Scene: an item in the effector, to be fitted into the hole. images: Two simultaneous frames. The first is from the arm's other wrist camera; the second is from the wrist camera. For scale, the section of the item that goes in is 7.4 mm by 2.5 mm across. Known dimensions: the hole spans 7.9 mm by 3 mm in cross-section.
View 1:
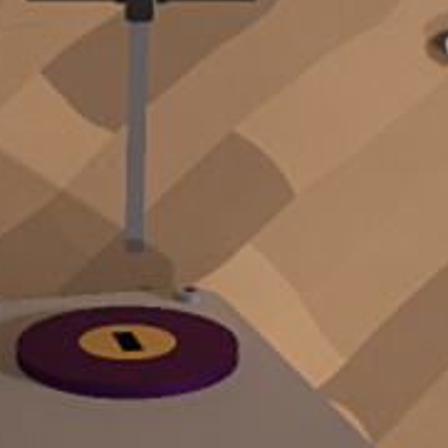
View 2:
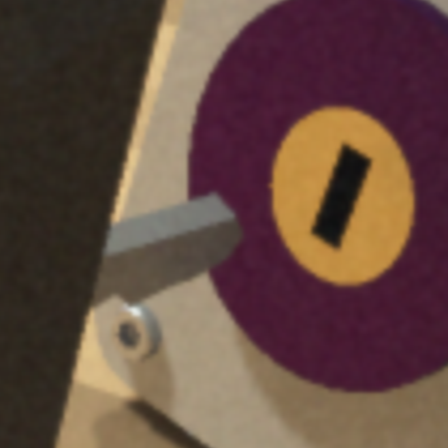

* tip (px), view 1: [133, 251]
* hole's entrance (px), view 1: [127, 341]
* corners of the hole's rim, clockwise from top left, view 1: [110, 332], [131, 331], [145, 350], [123, 352]
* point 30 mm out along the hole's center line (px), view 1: [128, 128]
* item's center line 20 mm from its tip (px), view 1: [137, 109]
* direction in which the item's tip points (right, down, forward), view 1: [-0.02, 0.97, 0.23]
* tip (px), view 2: [225, 235]
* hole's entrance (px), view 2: [341, 197]
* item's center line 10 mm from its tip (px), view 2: [139, 261]
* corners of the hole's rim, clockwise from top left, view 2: [343, 141], [373, 160], [338, 251], [310, 232]
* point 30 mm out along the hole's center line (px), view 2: [80, 296]
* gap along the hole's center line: 0.013 m
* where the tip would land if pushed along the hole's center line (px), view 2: [331, 195]
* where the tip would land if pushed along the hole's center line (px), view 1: [133, 340]
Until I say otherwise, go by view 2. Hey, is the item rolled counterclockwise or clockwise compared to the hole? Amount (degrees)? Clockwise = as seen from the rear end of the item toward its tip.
15° clockwise
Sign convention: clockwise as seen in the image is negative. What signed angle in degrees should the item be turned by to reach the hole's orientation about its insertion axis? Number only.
15
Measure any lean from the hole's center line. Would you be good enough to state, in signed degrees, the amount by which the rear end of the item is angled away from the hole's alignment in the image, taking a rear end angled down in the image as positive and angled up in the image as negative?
-2°
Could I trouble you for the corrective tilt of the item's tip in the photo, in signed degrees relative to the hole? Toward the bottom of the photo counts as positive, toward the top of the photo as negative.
-2°
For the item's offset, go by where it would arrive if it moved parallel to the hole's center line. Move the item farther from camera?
No
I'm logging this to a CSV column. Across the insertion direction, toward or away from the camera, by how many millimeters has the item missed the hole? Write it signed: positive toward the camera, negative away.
-1
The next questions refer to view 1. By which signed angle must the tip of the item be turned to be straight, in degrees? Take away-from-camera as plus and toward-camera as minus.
-3°
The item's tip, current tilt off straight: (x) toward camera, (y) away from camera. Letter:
y
